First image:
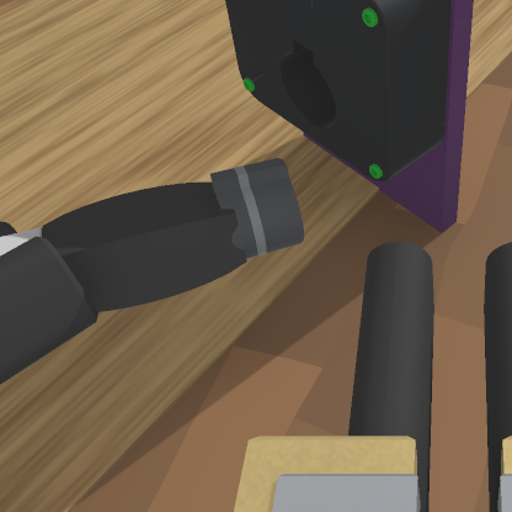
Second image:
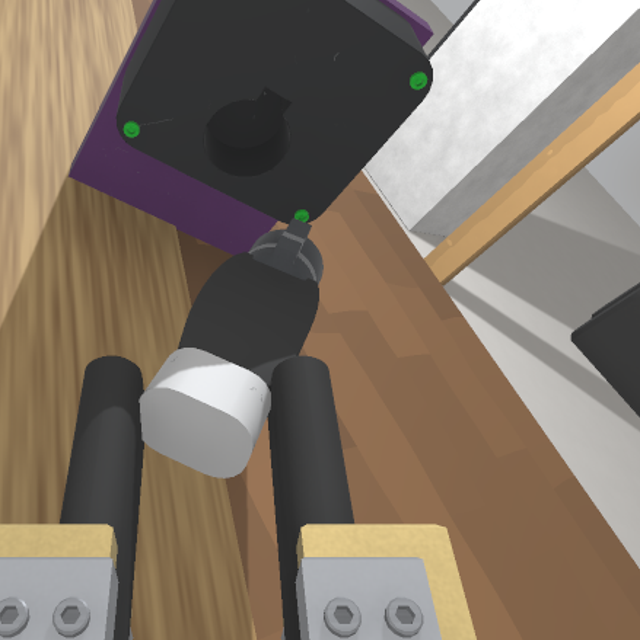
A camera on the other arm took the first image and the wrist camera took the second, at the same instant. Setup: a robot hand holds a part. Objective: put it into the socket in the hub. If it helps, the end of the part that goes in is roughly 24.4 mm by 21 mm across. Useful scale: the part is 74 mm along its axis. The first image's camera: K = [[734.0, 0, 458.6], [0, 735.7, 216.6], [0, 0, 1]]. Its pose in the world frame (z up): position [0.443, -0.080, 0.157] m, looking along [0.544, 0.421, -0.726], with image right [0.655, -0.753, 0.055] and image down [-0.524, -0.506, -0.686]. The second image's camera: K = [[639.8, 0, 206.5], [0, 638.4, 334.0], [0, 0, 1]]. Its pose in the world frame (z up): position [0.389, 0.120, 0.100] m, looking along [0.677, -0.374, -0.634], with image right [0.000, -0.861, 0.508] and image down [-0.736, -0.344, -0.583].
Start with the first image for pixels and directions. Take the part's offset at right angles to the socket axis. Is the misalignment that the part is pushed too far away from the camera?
No

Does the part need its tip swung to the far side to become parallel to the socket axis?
Yes

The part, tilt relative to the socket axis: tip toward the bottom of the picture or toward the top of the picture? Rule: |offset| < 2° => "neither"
Down

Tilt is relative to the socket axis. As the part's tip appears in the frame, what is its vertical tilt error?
Tip tilted down

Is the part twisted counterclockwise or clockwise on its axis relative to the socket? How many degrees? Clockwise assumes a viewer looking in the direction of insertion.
Counterclockwise, 18°
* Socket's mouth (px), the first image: (307, 91)
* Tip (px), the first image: (293, 206)
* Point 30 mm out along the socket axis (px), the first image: (221, 139)
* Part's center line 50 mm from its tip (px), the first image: (98, 256)
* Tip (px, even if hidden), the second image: (286, 263)
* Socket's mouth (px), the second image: (246, 140)
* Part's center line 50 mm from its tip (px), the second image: (231, 362)
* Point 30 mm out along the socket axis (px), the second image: (252, 205)
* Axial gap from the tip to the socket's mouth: 25 mm
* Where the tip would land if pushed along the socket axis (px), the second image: (279, 208)
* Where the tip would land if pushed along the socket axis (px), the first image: (359, 162)
